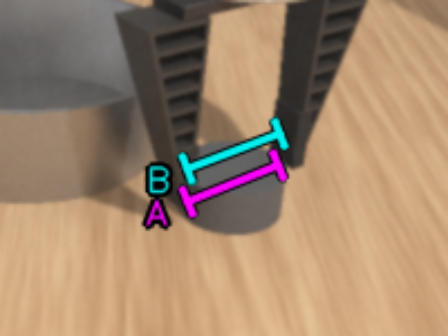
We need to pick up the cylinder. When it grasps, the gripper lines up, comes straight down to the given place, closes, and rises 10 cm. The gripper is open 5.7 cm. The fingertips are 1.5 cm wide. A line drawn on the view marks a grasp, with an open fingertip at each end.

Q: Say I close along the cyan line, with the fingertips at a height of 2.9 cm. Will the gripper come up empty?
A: Yes
